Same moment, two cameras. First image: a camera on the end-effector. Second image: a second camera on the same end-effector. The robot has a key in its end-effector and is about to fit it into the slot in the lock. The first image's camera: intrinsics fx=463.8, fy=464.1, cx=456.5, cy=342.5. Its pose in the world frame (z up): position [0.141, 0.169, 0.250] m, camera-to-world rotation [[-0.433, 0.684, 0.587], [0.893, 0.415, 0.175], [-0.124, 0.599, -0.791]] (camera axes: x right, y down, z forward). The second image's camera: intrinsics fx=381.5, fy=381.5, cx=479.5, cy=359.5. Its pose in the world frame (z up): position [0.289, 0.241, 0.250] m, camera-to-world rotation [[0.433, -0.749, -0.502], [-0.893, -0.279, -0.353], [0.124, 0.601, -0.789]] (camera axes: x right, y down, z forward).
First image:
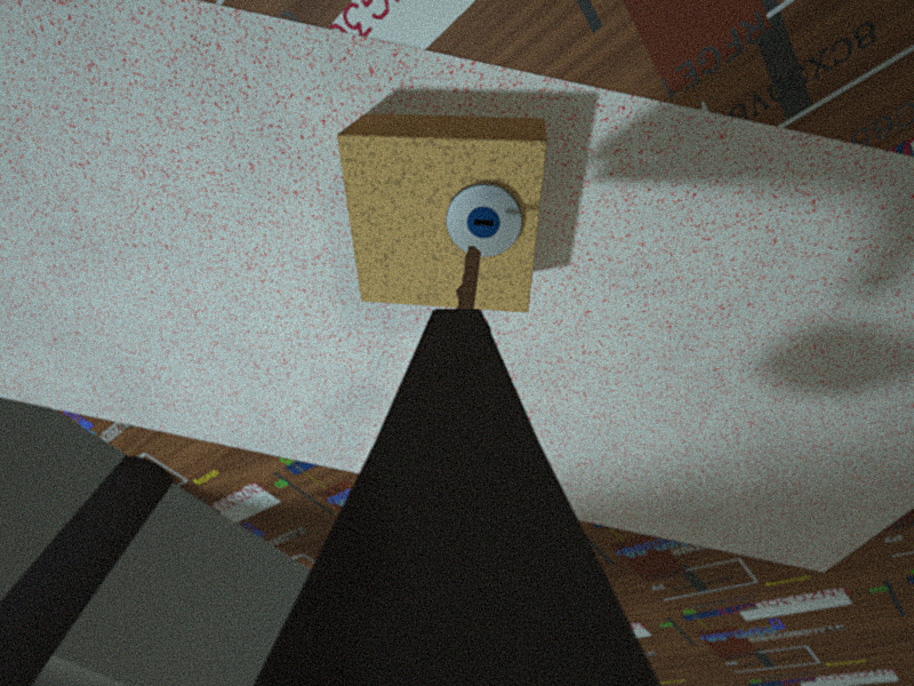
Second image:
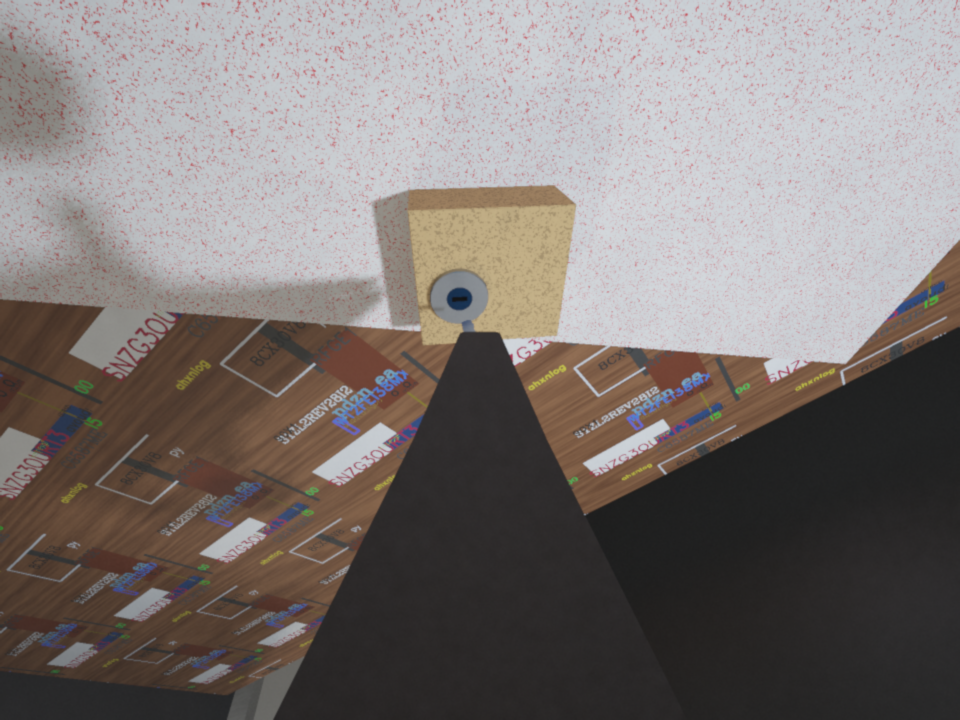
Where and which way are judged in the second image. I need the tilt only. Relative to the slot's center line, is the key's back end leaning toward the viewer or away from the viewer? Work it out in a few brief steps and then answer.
Tip at (468,322)
10 mm back along its center line: (470,328)
If it were straight, that would be at (471,333)
The difference has a component of 4.6 px toward the viewer
At about 1.91 px/mm, that's 4.6 / 1.91 = 2.4 mm
Its back end leans asin(2.4 / 10) = 14° that way, so its tip points away from the viewer
So: Toward
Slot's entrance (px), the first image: (483,222)
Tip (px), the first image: (471,247)
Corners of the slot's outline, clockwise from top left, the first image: (473,218), (493,219), (493,226), (473,225)
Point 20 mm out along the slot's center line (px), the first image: (479,244)
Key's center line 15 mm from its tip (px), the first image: (467,277)
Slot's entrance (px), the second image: (459,299)
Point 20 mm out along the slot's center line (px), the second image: (463,319)
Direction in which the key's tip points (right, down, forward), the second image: [-0.11, -0.39, 0.91]
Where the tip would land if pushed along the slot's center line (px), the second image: (464,298)
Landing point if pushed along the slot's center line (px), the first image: (477,222)

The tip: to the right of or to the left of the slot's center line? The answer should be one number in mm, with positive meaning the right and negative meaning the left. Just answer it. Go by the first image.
-2.4

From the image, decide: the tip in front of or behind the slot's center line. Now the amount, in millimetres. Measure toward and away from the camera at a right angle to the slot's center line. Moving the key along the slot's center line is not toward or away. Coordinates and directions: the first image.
0.5 mm behind
